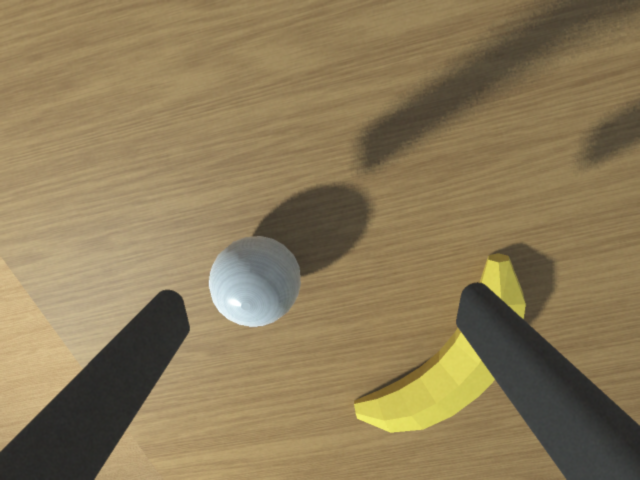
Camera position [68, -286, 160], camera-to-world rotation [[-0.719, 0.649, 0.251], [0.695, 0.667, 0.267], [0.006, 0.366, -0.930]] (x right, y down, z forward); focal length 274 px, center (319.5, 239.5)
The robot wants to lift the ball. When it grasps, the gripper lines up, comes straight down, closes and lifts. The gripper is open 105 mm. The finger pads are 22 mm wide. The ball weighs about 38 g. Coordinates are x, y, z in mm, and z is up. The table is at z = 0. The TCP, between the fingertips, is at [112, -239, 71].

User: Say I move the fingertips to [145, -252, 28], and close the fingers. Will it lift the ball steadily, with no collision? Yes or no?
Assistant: Yes
